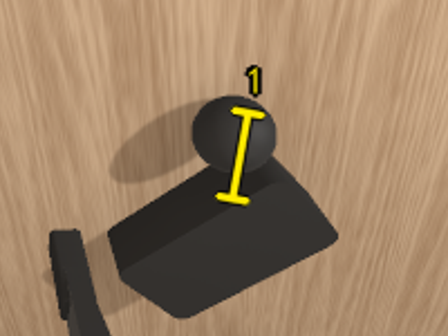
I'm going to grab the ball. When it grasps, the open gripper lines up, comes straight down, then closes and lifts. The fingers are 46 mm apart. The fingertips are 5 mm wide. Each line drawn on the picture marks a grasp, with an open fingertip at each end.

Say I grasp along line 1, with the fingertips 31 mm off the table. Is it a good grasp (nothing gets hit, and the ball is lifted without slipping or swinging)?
No
